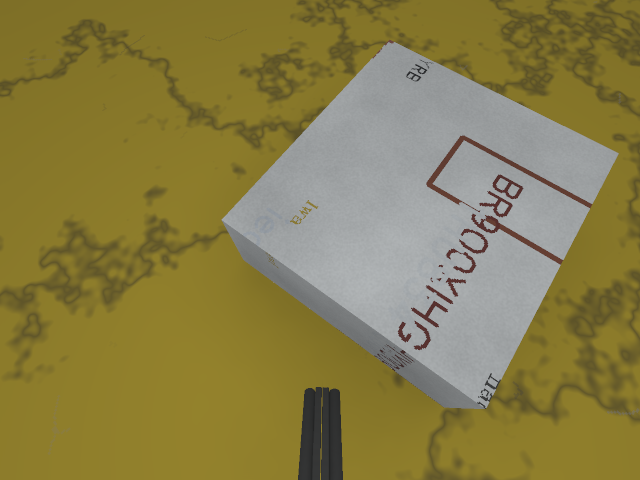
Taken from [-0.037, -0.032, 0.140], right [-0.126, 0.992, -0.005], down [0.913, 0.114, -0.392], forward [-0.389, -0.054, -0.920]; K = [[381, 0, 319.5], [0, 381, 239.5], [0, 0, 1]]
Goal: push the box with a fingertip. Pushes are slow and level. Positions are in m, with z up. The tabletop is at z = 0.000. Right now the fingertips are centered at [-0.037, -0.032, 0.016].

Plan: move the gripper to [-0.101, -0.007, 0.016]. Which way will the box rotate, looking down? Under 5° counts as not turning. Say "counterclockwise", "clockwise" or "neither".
neither

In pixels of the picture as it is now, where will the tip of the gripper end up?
[410, 222]

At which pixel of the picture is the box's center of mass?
[414, 211]

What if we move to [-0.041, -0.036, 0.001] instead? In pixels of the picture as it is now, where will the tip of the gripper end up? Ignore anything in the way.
[310, 389]

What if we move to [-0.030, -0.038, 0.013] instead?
[299, 423]

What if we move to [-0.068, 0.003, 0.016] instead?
[439, 313]
